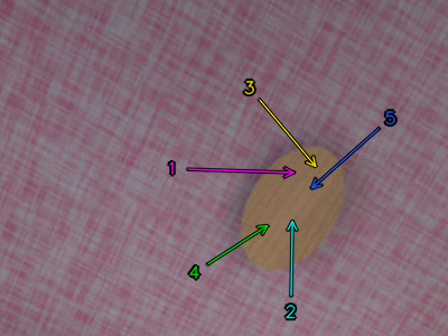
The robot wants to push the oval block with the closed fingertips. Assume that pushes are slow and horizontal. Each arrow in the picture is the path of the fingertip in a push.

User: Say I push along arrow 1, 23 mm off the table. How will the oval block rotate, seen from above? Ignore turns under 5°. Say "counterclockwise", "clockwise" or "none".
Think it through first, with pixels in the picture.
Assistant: The push goes from [187, 169] to [293, 172].
In the picture, it goes mostly right.
The center of mass is at [292, 208].
The push's line passes above the center of mass.
Pushing right, above the center of mass, turns it clockwise.
Answer: clockwise
